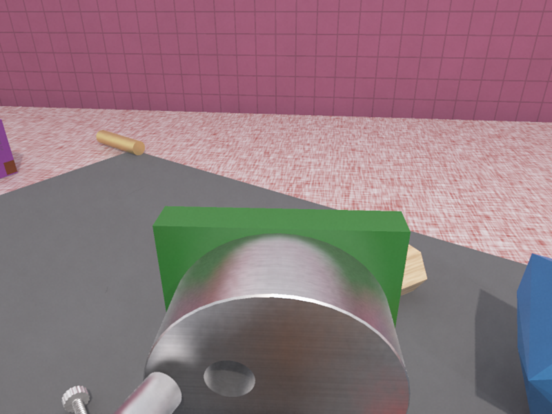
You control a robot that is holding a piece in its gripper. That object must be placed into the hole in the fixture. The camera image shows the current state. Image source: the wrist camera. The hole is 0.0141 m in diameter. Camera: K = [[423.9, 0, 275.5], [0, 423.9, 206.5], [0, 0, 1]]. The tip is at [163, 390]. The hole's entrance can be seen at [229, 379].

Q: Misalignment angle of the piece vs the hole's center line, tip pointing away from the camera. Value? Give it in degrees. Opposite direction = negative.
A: 3
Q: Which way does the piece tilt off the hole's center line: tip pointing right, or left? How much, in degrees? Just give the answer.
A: Right, 19°
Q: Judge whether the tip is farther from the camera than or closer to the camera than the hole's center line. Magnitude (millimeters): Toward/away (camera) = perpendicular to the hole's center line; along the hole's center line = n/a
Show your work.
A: Tip at [163, 390], hole at [229, 379]
Gap along the axis ≈ 3.3 mm
Pushed straight in, it lands at [167, 379]
Its miss has a component of 15.1 px farther from the camera
Scale that way ≈ 2.52 px/mm
Offset = 15.1 / 2.52 = 6.0 mm
Final answer: Farther, 6.0 mm
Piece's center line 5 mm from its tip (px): [152, 403]
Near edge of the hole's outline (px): [235, 361]
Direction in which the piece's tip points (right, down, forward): [0.36, -0.29, 0.89]
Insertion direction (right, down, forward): [0.06, -0.45, 0.89]
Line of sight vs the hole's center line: 50°
